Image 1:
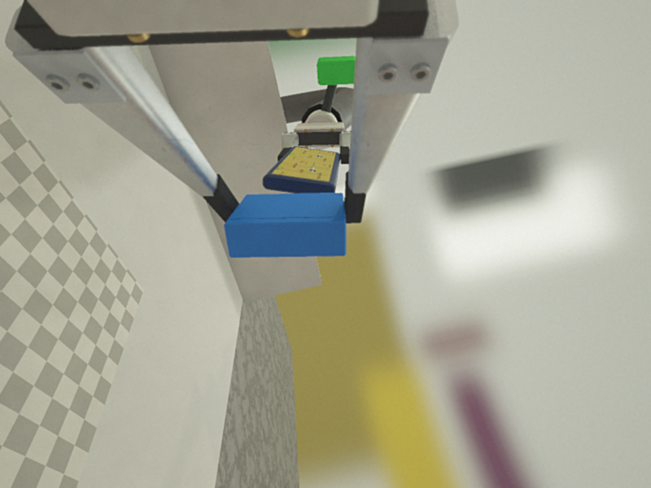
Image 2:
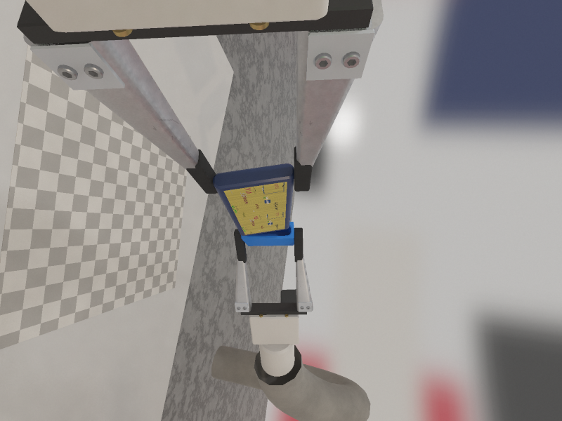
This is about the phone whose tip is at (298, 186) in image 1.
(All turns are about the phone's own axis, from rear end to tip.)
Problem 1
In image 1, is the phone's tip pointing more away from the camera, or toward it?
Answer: Toward
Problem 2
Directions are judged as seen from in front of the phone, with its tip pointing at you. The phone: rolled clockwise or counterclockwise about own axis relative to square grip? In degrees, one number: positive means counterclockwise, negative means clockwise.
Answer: -9
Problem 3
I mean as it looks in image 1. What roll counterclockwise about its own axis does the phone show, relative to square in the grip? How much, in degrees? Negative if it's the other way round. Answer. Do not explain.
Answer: -9
